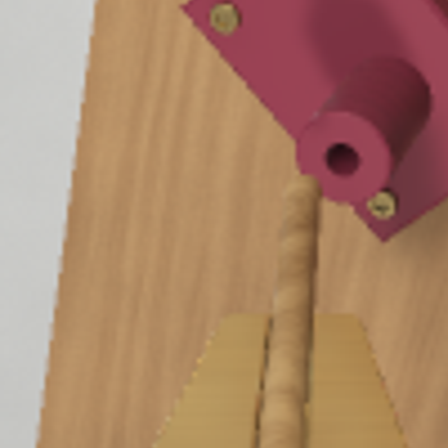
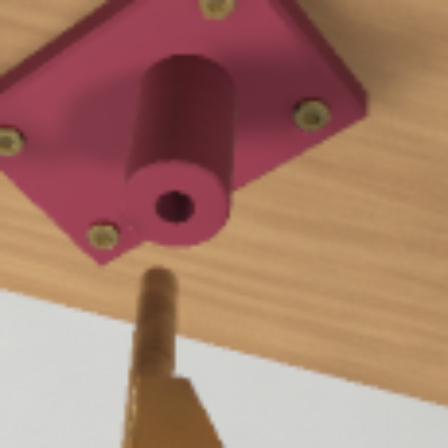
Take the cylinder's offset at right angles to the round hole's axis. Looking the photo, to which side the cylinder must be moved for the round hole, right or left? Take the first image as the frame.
Right
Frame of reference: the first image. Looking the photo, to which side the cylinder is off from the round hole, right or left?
Left
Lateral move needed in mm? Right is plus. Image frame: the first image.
1.5 mm
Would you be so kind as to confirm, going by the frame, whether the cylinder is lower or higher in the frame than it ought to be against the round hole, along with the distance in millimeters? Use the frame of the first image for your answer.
Higher, 1.0 mm
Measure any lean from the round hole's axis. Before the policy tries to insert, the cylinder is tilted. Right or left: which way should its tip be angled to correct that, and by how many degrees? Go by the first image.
Right, 16 degrees
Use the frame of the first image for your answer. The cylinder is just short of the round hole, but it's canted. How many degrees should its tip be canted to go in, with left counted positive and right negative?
-16°
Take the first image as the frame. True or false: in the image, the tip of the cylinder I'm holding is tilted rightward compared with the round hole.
False
